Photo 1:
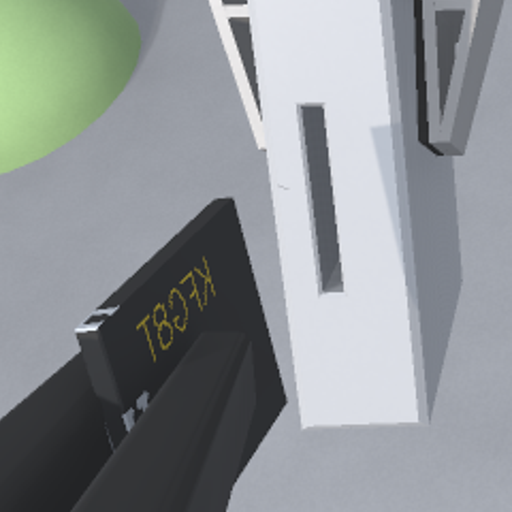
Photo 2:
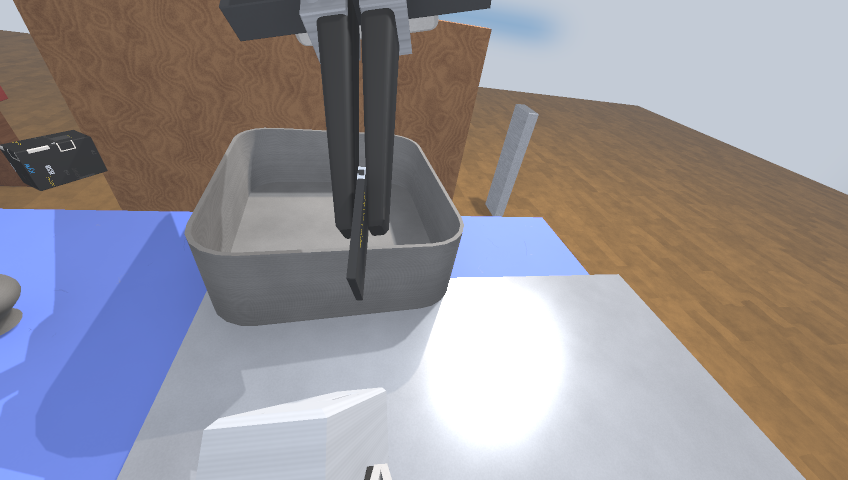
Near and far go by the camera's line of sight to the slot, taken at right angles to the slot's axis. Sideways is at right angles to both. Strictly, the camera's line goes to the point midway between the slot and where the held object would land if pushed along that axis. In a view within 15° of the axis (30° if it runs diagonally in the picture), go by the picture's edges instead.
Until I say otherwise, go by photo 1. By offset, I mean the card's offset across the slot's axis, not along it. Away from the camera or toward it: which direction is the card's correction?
Toward the camera.
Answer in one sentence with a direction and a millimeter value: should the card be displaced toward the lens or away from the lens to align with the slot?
It should be displaced 3.6 mm toward the lens.
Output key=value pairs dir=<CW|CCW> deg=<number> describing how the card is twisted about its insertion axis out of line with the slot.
dir=CCW deg=7
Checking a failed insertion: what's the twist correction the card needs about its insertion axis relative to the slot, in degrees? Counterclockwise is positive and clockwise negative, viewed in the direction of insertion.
-7°
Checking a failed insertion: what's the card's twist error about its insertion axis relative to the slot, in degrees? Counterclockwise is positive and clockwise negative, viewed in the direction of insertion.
7°
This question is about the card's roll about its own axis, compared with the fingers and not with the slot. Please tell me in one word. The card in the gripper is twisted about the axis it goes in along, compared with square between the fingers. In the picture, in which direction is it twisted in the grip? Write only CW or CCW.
CCW
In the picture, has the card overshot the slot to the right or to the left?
It has overshot to the left.
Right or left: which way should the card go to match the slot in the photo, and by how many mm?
Right, 1.1 mm
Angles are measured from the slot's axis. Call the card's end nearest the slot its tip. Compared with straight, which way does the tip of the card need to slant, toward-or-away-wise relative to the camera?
Away from the camera
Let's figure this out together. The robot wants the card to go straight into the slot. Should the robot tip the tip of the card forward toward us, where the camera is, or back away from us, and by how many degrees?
Back away from us, 3 degrees.
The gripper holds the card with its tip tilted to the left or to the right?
The tip is tilted to the right.
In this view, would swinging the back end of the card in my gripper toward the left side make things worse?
Yes
